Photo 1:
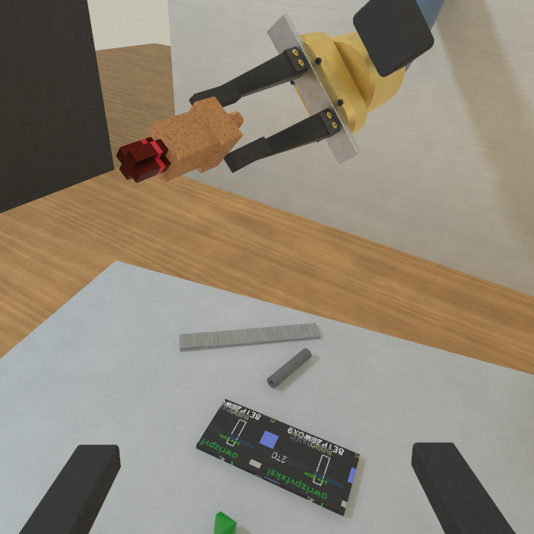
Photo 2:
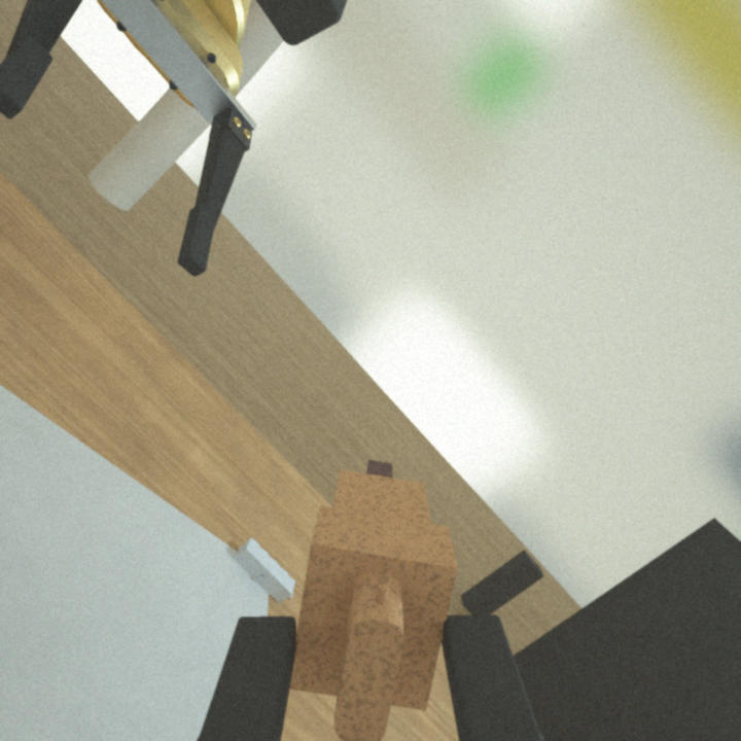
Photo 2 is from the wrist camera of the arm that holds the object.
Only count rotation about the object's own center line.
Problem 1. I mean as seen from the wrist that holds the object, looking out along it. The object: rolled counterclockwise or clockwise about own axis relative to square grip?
clockwise
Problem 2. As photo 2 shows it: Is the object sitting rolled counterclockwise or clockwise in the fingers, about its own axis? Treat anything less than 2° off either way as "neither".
clockwise
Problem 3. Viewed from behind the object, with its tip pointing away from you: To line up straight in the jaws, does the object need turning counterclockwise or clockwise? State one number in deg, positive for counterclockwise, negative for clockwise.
9.7
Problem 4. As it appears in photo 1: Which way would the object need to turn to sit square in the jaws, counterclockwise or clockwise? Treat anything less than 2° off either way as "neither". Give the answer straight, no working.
clockwise
